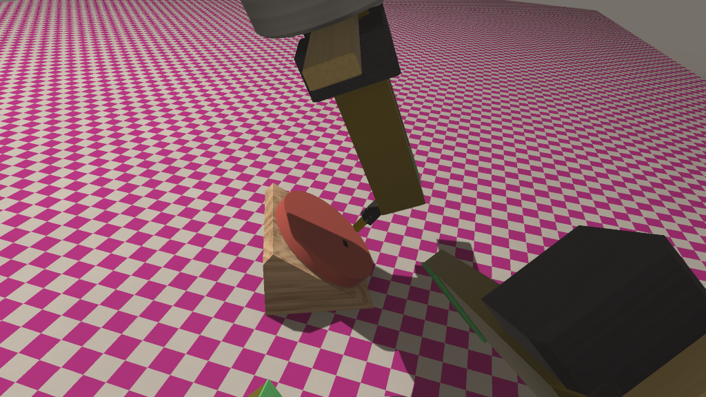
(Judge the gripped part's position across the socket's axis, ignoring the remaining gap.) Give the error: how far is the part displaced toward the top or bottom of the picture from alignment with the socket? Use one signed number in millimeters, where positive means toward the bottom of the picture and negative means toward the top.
-1.6 mm
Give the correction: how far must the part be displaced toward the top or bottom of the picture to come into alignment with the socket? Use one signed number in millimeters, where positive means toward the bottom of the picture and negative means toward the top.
+1.6 mm
